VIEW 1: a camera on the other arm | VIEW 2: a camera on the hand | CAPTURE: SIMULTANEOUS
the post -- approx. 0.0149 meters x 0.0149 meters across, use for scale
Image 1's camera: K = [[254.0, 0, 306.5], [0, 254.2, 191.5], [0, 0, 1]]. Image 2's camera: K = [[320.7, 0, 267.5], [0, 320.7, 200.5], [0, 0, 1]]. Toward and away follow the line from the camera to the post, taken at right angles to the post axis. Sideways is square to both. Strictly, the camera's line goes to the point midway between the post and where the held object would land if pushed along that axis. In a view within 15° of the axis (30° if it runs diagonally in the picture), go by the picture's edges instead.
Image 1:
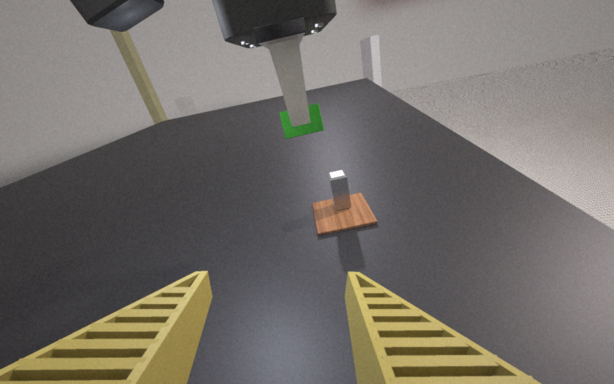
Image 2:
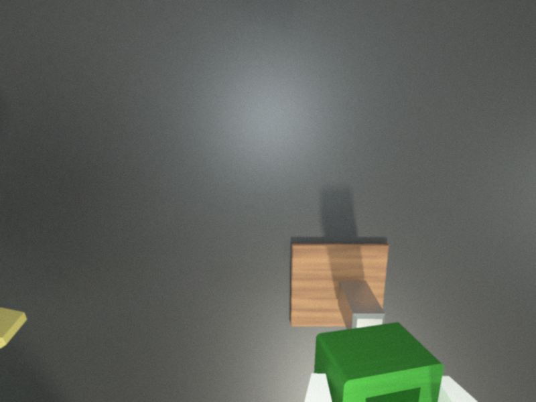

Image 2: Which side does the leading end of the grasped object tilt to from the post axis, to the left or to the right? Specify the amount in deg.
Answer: 13° left
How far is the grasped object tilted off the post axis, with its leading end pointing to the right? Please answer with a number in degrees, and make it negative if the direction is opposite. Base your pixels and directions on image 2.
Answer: -13
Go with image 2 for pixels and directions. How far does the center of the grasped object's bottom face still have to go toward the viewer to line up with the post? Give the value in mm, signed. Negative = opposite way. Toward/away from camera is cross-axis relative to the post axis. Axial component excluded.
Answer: -26.7
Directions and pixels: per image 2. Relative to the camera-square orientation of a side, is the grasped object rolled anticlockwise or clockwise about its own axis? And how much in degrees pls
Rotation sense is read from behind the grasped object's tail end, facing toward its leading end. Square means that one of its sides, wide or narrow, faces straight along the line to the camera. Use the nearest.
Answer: 33° clockwise
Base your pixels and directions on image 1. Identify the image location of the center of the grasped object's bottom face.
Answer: [304, 134]
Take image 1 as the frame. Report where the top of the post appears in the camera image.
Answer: [336, 173]
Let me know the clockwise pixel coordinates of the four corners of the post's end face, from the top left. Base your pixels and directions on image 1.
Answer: [329, 172], [341, 170], [344, 175], [331, 177]
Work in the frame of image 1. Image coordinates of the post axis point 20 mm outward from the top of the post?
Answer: [333, 152]
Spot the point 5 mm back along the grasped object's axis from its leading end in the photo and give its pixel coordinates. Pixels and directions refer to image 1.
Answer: [303, 127]
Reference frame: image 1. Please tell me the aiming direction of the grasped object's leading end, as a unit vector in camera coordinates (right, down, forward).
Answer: [0.22, 0.95, 0.23]
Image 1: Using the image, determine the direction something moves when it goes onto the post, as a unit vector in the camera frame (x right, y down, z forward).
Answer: [0.20, 0.87, 0.46]
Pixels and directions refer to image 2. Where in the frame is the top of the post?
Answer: [368, 329]
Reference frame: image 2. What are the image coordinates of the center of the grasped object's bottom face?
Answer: [355, 366]
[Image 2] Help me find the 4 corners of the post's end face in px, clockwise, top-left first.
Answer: [357, 319], [382, 319], [380, 340], [355, 340]
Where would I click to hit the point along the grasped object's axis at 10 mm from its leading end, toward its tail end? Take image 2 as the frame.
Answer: [373, 392]
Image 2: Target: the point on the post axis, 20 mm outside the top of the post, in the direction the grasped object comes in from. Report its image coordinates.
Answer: [383, 361]
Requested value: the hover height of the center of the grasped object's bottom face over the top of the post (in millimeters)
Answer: 46.0
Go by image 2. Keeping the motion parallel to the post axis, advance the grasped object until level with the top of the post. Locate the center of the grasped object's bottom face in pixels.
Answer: [329, 289]
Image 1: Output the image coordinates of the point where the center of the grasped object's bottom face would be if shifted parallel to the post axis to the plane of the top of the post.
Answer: [316, 188]
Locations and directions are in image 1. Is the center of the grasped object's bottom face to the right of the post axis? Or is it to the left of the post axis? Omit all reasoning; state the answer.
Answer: Left
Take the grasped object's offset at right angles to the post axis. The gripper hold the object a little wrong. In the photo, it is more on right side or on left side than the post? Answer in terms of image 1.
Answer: Left side
